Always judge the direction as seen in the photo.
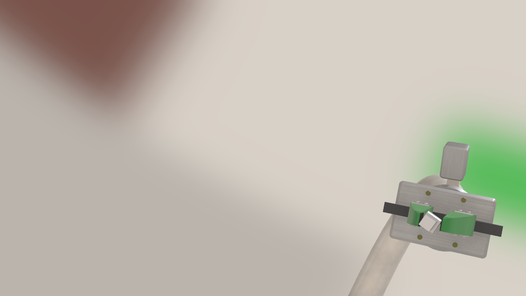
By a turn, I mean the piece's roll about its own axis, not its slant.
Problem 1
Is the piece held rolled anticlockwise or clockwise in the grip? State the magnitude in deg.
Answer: 24° clockwise
